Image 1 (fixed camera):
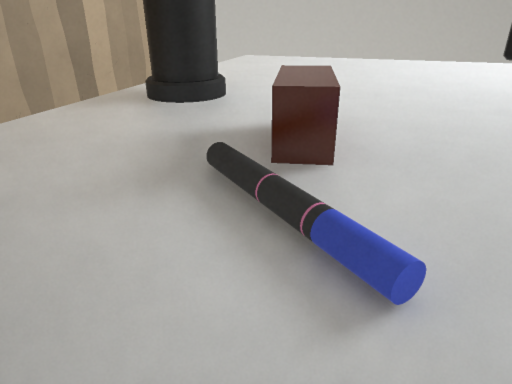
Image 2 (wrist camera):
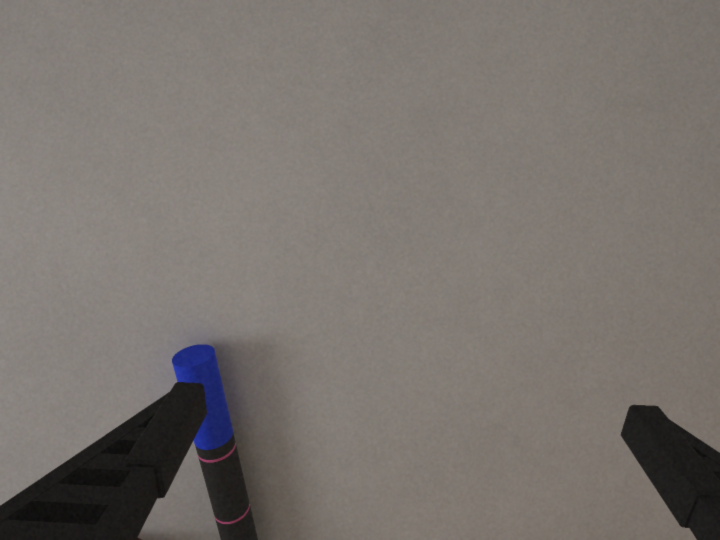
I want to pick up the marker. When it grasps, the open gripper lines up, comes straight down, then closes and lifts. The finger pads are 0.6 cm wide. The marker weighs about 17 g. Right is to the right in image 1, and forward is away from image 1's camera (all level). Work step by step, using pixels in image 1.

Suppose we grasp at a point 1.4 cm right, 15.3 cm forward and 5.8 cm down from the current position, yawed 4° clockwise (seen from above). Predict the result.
Open fingertips: (179, 160) and (344, 139)
Their height above the table: 2.3 cm
Way in: clear.
Between the pads: nothing. They close 0.7 cm short of it.
Answer: The fingers miss it, and close on air.
